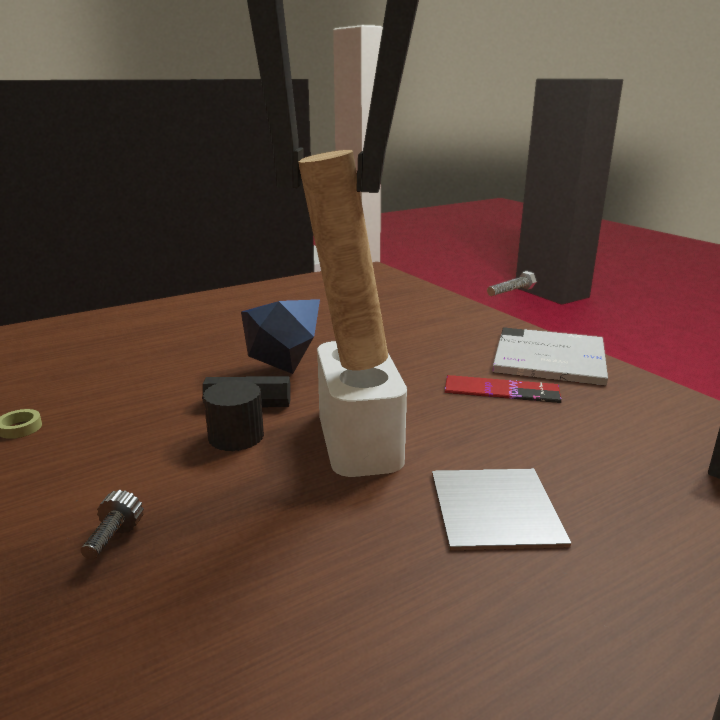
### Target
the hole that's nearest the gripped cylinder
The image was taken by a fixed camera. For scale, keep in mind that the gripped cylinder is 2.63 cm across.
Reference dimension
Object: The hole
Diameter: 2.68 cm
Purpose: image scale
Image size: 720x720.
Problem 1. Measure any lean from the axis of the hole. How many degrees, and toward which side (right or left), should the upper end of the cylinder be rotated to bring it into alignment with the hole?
10° to the right
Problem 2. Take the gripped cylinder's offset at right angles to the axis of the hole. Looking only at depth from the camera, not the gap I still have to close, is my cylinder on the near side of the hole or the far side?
It's on the far side.
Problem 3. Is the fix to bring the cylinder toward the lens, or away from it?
Toward the lens, 2 mm.
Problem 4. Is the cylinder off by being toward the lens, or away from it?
Away from the lens, 2 mm.
